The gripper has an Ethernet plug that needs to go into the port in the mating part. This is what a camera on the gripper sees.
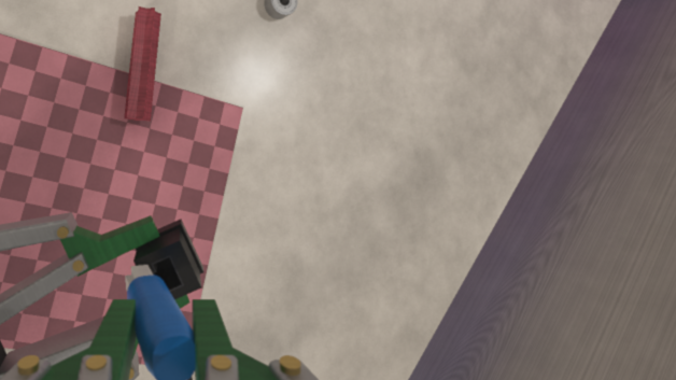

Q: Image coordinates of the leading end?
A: (139, 280)

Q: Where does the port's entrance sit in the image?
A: (167, 274)

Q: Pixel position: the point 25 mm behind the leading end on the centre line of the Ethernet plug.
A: (151, 307)

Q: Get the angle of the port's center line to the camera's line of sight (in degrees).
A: 23.4

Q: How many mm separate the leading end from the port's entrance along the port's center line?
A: 1.4 mm

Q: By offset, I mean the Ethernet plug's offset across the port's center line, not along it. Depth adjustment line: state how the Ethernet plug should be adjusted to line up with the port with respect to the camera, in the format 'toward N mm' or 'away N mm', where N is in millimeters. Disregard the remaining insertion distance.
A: toward 3.3 mm

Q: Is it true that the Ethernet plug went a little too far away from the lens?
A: Yes

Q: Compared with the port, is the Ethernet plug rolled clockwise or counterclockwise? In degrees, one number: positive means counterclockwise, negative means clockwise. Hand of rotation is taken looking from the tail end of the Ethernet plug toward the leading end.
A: -23.9

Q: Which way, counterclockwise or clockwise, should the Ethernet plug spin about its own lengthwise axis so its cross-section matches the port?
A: Counterclockwise

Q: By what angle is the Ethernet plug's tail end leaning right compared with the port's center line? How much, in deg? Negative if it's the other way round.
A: 14.3

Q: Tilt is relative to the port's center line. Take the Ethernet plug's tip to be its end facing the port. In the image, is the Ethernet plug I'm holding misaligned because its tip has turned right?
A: No

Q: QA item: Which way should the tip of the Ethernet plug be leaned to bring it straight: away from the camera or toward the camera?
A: The tip should be leaned 5.5° toward the camera.

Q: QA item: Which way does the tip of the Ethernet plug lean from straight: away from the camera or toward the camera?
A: The tip leans 5.5° away from the camera.

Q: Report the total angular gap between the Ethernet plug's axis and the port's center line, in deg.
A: 15.3
